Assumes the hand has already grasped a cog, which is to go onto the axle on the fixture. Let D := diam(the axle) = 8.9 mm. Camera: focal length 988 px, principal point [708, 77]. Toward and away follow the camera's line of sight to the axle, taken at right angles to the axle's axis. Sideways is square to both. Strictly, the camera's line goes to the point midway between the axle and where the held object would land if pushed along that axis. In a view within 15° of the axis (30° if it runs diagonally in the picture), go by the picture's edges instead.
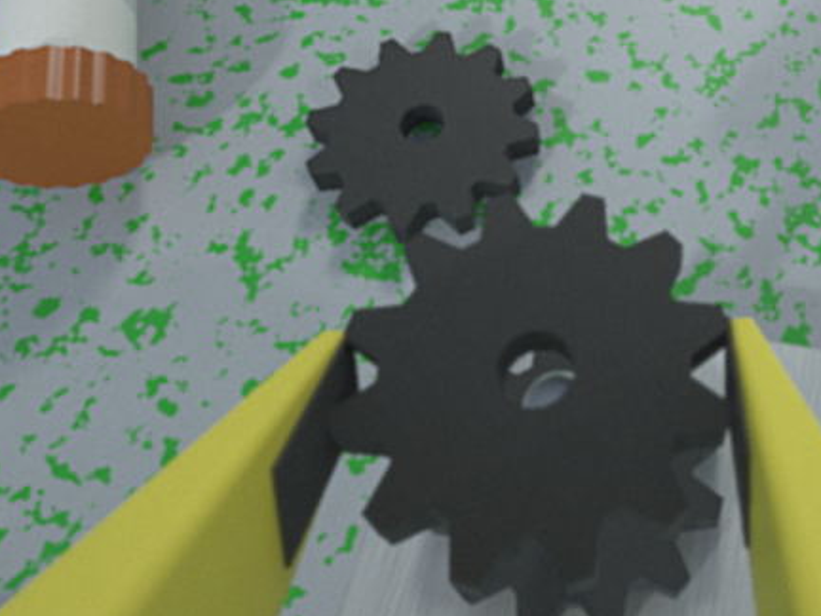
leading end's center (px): [541, 386]
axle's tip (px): [556, 403]
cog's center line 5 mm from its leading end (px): [537, 374]
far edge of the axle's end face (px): [548, 376]
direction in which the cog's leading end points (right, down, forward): [-0.04, 0.56, 0.83]
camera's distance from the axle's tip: 13.6 cm
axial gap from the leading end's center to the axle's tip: 4 mm
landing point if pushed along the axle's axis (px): [544, 395]
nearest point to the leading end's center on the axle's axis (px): [554, 395]
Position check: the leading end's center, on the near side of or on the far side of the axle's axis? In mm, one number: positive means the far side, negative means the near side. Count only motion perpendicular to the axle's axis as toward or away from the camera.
2
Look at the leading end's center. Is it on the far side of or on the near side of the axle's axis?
far side
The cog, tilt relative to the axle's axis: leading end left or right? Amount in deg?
0°
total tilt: 0°
